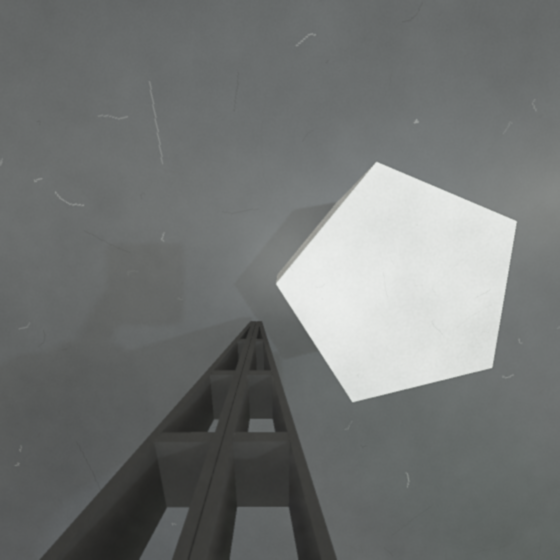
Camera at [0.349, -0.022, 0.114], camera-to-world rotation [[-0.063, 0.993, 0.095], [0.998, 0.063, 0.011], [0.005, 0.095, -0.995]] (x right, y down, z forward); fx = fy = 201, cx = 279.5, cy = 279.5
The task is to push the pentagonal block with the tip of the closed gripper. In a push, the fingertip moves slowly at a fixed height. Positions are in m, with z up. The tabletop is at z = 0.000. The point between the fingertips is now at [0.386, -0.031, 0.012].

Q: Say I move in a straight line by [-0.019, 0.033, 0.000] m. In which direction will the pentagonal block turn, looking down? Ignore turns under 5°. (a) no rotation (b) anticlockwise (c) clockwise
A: a
